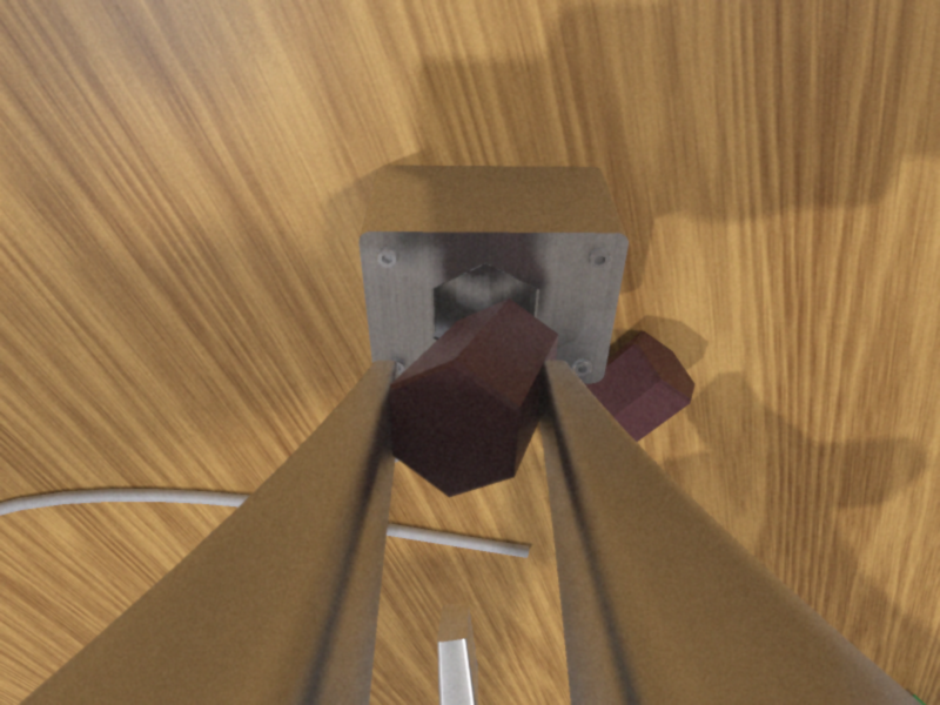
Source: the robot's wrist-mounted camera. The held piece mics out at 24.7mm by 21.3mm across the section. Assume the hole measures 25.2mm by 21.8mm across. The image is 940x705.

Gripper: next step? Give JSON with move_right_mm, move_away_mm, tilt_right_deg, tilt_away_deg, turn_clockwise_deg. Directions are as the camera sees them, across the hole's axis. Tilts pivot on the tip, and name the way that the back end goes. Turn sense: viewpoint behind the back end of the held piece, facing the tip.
{"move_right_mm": -4.2, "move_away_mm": -4.5, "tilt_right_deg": 15, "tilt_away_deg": 21, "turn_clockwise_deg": 1}
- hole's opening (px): [484, 314]
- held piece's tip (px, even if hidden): [506, 353]
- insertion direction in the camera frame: [0.00, -0.64, 0.77]
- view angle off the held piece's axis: 24°
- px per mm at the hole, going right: 4.6
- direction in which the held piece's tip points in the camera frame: [0.28, -0.32, 0.90]
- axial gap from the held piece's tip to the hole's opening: 8 mm
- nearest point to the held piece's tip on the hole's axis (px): [485, 338]
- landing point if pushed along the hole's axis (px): [504, 330]
